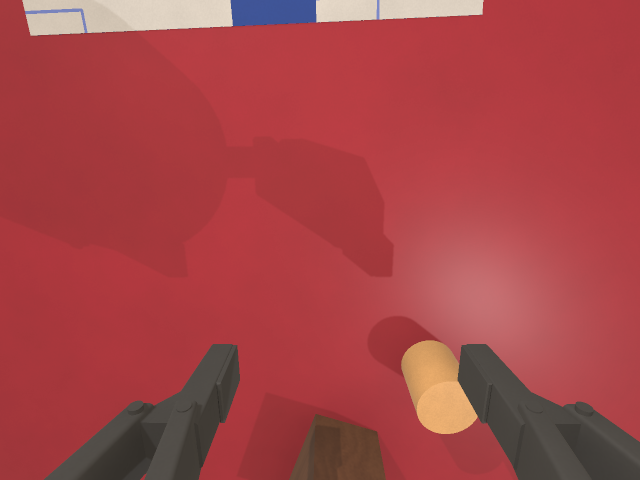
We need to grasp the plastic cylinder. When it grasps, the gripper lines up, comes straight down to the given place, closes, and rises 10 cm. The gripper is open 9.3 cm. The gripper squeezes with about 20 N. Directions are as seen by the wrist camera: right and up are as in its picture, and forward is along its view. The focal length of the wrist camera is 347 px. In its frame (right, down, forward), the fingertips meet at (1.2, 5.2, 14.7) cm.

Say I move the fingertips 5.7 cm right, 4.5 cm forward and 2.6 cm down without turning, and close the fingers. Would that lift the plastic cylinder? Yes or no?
Yes

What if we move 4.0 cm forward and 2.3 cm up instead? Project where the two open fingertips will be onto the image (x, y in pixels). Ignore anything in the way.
(256, 292) and (429, 292)
